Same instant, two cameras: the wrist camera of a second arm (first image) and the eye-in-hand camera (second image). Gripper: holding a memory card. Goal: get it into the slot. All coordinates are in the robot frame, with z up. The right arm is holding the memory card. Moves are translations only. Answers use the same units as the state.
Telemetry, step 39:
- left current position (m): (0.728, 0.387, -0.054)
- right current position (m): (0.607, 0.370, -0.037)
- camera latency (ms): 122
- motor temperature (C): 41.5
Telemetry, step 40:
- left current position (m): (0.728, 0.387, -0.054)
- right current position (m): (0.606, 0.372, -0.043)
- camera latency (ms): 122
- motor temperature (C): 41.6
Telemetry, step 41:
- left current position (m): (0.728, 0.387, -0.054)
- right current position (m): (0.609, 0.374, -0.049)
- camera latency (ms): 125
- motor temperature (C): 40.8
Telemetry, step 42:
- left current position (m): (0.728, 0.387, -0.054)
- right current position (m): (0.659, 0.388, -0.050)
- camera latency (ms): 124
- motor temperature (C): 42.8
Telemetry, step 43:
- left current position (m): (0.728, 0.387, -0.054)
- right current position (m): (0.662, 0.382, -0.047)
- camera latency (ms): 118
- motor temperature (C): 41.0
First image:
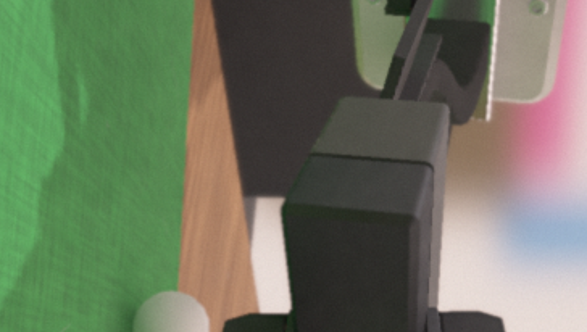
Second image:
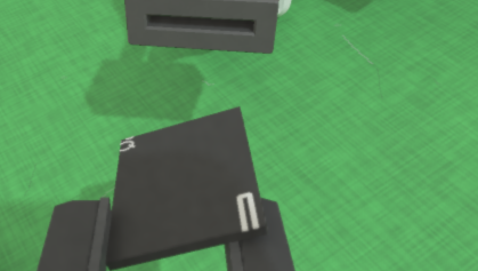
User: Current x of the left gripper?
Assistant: 0.728 m

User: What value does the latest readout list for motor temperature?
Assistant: 41.0 C
